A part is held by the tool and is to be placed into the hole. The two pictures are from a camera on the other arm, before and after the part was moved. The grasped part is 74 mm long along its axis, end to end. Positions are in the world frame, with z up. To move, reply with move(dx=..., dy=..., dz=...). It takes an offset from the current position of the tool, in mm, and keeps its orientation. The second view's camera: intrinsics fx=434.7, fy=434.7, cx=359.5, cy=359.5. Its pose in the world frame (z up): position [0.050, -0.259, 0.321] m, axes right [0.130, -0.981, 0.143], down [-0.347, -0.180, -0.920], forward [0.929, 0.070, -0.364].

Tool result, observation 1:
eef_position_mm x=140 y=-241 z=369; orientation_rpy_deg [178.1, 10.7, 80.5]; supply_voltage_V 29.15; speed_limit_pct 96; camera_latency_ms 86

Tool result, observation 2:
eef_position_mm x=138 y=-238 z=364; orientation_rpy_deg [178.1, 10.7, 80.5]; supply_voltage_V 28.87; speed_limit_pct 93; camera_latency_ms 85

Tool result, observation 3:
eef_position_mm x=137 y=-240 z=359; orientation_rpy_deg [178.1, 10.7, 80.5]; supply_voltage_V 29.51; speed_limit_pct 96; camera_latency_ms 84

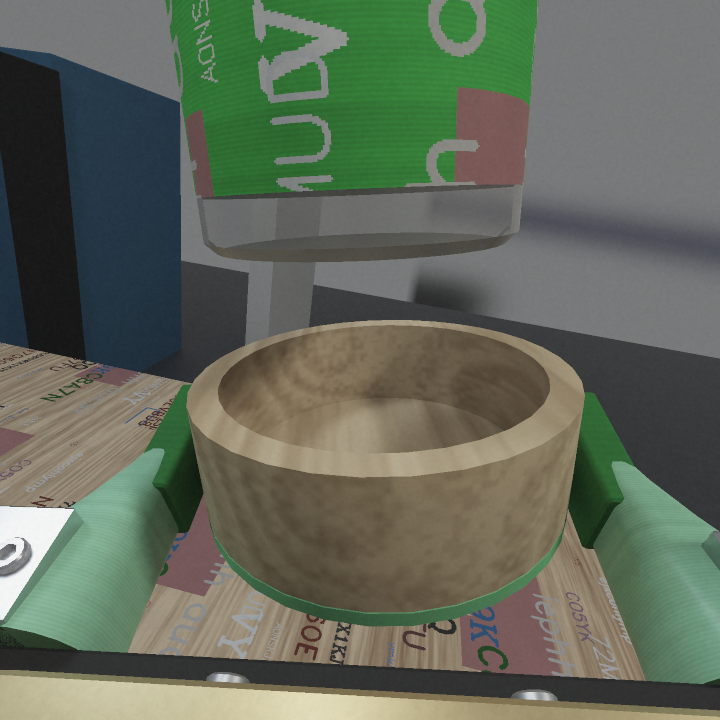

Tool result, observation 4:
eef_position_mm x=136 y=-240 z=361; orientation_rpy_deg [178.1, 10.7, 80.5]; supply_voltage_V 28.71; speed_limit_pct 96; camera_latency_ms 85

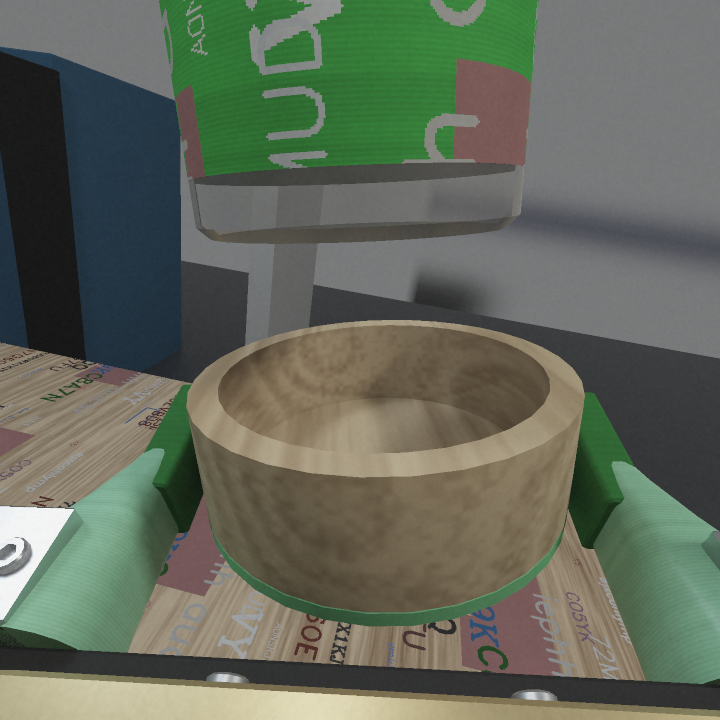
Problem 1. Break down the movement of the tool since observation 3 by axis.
x=-1 y=0 z=2
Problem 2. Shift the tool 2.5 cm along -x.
move(dx=-25, dy=0, dz=0)
